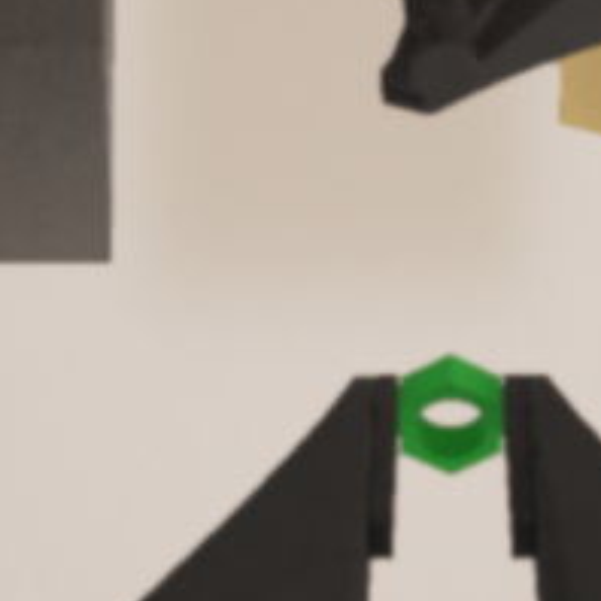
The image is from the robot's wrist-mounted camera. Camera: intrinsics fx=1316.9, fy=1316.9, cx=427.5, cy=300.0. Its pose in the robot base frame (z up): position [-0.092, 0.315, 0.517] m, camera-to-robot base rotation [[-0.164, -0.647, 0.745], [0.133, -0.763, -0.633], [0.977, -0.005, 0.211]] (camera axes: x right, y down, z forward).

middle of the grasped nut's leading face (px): (450, 397)
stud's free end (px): (444, 75)
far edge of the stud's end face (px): (447, 104)
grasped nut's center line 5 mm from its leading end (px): (451, 430)
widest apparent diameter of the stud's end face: 69 px
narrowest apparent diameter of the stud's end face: 58 px
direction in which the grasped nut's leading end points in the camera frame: [0.01, -0.54, 0.84]
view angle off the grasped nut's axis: 37°
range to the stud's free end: 11.2 cm
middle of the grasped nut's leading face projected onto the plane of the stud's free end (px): (445, 349)
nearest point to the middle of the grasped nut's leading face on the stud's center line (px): (450, 120)

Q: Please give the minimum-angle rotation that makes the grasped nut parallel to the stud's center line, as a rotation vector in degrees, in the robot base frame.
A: [-1, 5, 9]

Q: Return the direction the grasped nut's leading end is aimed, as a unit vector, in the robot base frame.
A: [0.97, -0.12, 0.19]

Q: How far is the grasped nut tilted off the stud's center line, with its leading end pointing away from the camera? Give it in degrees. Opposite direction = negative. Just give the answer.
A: 10

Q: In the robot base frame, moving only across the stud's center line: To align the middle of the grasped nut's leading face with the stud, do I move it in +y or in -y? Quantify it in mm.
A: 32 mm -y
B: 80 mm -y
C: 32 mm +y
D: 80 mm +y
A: C

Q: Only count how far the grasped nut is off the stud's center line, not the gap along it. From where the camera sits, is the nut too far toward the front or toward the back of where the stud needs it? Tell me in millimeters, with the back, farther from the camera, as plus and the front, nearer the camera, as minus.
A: +32 mm

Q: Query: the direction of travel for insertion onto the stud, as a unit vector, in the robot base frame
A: [0.99, 0.04, 0.10]
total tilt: 10°
